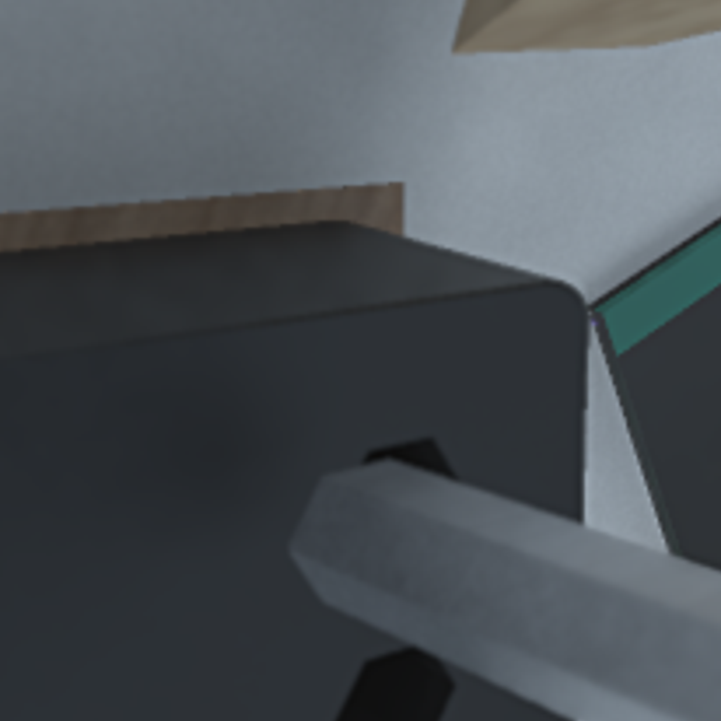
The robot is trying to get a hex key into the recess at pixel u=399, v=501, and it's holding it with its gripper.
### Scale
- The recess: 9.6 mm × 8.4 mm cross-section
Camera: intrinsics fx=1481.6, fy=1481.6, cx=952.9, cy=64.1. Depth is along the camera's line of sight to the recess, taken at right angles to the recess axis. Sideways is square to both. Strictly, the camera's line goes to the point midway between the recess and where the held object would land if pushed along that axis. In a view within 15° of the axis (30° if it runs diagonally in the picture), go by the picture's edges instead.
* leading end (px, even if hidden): x=352, y=527
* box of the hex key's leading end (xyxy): [296, 469, 404, 586]
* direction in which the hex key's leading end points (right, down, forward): [-0.79, -0.02, 0.62]
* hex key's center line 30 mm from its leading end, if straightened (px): x=651, y=693
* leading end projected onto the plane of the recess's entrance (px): x=283, y=489
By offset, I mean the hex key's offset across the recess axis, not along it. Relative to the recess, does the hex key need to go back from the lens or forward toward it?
Back from the lens, 8.3 mm.
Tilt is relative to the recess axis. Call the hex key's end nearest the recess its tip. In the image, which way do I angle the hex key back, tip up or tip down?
Tip up
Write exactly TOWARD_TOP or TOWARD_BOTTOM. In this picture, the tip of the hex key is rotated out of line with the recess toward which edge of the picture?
TOWARD_BOTTOM
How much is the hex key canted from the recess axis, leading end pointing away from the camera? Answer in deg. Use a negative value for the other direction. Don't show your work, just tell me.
-1
